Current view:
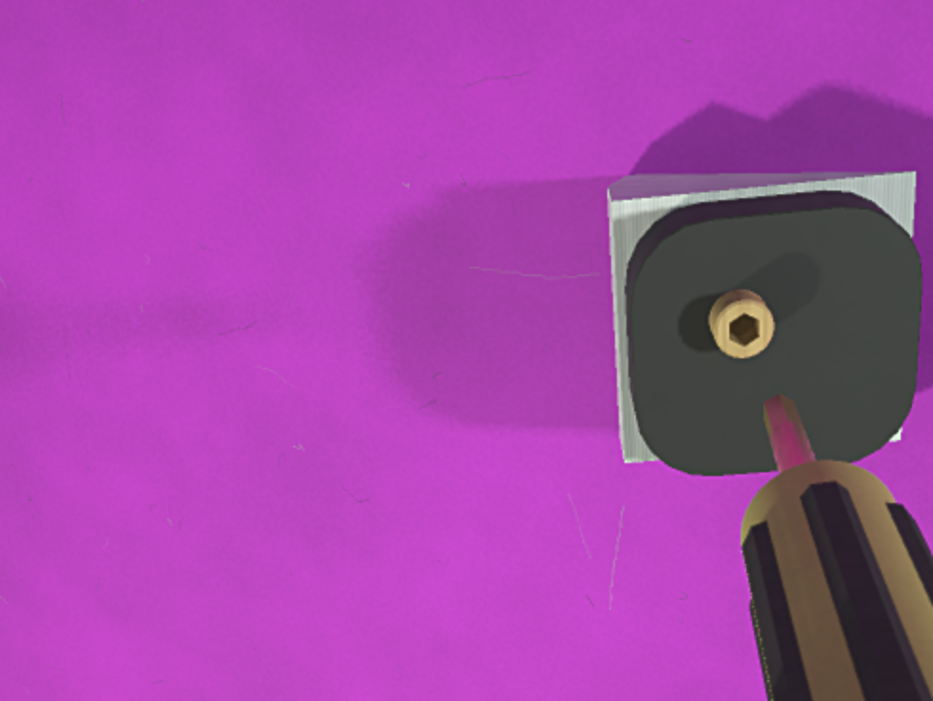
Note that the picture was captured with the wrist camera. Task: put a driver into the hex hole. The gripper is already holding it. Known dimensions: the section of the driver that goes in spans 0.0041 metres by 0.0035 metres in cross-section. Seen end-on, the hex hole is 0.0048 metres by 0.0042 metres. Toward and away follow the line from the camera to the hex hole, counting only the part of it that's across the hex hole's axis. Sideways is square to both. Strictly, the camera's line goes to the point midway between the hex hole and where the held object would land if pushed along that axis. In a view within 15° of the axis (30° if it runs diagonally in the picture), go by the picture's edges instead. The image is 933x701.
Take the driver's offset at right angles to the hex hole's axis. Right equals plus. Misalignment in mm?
-0.8 mm
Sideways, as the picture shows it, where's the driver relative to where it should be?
Too far left
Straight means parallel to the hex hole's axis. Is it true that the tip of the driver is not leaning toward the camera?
Yes
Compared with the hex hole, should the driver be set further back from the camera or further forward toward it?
Further forward
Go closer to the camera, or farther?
Closer.
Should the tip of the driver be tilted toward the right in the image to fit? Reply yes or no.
no
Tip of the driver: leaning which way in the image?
Right
